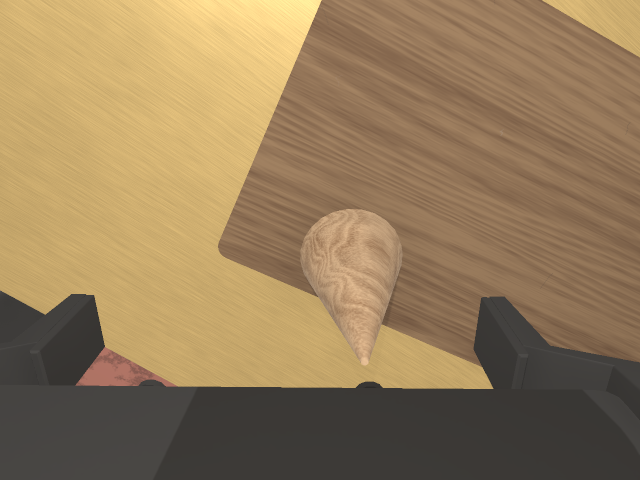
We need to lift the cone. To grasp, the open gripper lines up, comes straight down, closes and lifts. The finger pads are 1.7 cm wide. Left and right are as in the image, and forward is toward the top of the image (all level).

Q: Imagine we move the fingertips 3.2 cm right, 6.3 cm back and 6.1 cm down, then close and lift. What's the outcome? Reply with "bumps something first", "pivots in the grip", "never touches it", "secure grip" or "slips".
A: never touches it

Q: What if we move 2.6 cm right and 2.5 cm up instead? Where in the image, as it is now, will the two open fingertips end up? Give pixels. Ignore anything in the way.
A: [165, 383] and [633, 387]

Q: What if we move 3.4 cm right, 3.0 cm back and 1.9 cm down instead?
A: [245, 367] and [550, 369]

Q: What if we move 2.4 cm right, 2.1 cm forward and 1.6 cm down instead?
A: [194, 229] and [552, 231]

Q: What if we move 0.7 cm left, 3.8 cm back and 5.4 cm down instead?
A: [161, 329] and [407, 331]

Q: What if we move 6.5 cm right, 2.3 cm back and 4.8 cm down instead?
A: [334, 305] and [599, 307]

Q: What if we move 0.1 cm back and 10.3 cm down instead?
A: [199, 209] and [410, 209]
